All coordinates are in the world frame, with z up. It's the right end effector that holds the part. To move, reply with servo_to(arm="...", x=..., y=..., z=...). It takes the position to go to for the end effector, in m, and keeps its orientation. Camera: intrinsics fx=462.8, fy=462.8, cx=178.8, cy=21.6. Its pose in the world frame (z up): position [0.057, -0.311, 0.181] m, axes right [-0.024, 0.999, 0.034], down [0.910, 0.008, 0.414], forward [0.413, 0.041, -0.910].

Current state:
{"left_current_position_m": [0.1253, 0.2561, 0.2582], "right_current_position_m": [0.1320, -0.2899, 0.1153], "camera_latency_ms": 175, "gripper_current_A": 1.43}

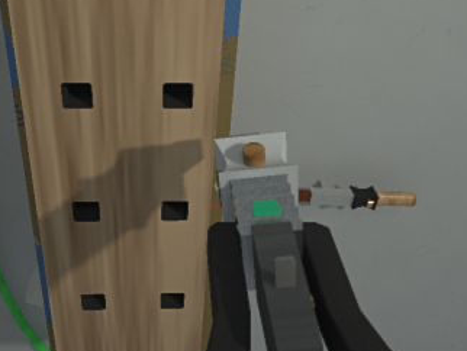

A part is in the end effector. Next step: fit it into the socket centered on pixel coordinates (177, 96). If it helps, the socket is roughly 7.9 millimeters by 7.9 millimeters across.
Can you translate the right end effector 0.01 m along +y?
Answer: servo_to(arm="right", x=0.1320, y=-0.2799, z=0.1153)
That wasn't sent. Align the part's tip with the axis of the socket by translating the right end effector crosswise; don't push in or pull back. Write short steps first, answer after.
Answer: Now at [0.1320, -0.2899, 0.1153]
Move by [-0.0061, -0.0167, 0.0000]
x: 0.1320 - 0.0061 = 0.1259
y: -0.2899 - 0.0167 = -0.3066
z: 0.1153 + 0.0000 = 0.1153
So: servo_to(arm="right", x=0.1259, y=-0.3066, z=0.1153)
